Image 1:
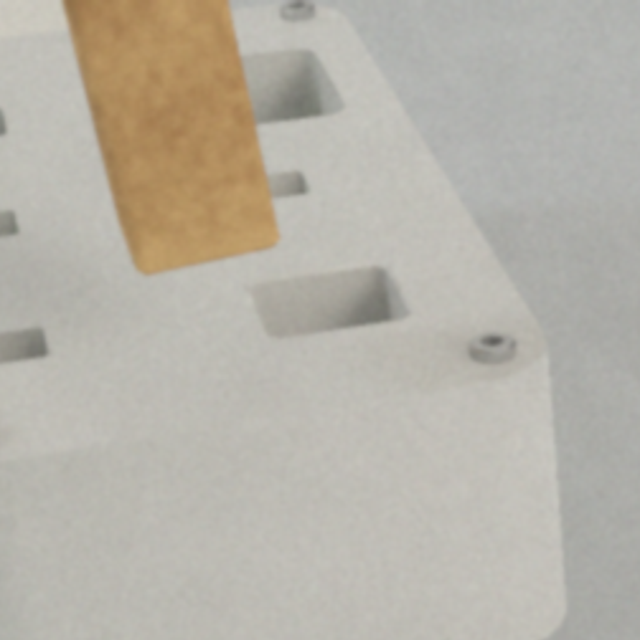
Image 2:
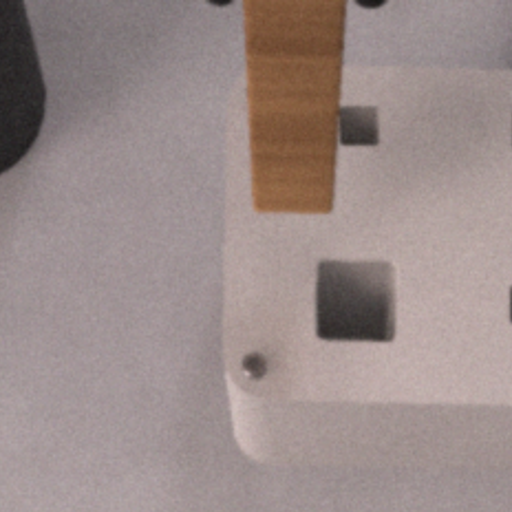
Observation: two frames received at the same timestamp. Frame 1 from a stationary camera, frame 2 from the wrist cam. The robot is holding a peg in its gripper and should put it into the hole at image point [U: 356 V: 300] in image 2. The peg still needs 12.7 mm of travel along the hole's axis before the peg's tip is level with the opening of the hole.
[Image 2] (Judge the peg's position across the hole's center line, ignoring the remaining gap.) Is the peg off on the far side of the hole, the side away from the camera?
Yes
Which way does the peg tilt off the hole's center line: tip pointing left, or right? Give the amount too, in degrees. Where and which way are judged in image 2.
0.2° left
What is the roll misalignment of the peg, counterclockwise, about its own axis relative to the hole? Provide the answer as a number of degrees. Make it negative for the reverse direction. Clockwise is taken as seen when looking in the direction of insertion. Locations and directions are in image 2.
0.7
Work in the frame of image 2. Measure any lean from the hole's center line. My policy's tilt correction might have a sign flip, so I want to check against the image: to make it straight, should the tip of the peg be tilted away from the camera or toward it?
The tip should be tilted away from the camera.
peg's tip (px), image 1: (200, 237)
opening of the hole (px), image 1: (328, 298)
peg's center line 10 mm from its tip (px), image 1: (174, 130)
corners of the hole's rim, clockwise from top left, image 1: (245, 281), (383, 260), (413, 316), (269, 338)
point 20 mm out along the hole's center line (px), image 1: (302, 98)
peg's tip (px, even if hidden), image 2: (293, 177)
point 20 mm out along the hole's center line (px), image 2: (365, 226)
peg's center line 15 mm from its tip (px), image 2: (293, 99)
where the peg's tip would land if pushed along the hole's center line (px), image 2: (293, 228)
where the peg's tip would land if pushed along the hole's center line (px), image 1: (220, 366)
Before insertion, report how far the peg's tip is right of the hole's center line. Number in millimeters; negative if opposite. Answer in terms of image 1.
-11
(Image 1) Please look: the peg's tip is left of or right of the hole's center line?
left
